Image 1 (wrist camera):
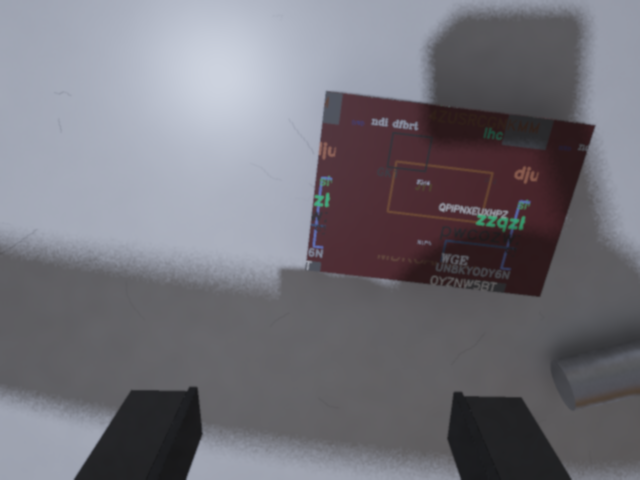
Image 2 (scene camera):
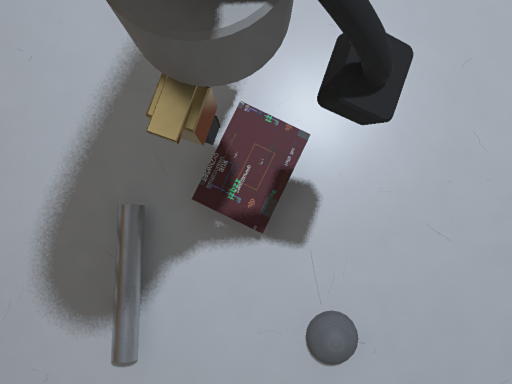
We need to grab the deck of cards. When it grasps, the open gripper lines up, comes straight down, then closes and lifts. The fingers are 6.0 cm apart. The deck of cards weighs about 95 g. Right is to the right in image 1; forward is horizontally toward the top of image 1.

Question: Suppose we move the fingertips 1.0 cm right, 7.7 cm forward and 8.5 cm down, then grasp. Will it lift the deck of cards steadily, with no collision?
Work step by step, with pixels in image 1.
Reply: Open fingertips: [272, 76] and [437, 77]
Their height above the table: 0.6 cm
Way in: clear.
The fingers overlap it by 1.2 cm from their tips.
They only catch its edge, so the first finger pushes it aside.
Answer: No
